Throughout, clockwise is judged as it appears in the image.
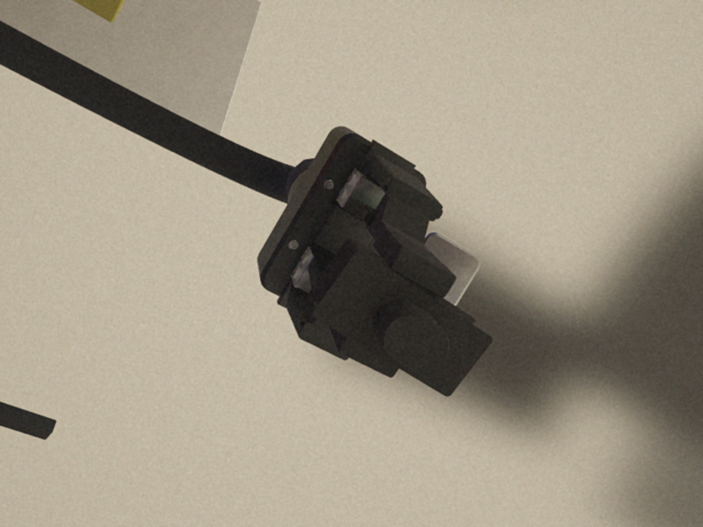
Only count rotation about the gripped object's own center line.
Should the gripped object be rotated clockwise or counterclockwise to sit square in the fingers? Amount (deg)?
Counterclockwise, 4°

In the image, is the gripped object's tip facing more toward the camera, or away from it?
Toward

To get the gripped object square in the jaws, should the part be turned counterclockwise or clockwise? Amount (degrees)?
Counterclockwise, 4°
